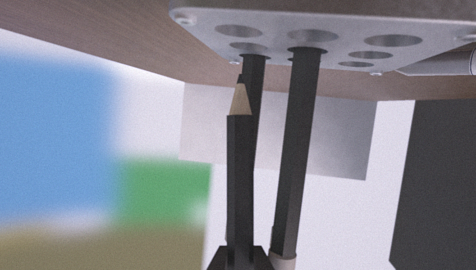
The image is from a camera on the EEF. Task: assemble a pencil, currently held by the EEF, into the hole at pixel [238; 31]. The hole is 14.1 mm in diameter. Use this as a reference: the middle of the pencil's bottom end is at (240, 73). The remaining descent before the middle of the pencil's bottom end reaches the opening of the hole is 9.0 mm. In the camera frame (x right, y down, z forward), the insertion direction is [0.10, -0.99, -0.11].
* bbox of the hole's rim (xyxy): [214, 24, 262, 37]
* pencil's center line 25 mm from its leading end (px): (240, 138)
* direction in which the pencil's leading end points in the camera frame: [0.00, -1.00, 0.00]
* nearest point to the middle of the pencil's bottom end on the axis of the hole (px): (235, 63)
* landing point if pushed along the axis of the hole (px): (242, 50)
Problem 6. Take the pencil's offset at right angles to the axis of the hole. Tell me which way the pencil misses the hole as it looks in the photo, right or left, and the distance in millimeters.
Right, 1.9 millimeters
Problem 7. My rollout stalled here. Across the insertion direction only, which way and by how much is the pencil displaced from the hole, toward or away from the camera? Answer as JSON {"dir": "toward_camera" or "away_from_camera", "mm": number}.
{"dir": "away_from_camera", "mm": 28.5}
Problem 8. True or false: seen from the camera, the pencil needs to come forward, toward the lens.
True
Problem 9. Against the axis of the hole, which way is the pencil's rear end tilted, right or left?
right
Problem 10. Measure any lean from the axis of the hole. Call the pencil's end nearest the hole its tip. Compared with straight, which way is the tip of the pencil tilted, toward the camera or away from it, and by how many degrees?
Away from the camera, 7°
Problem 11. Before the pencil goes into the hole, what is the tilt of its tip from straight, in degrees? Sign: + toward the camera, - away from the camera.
-7°
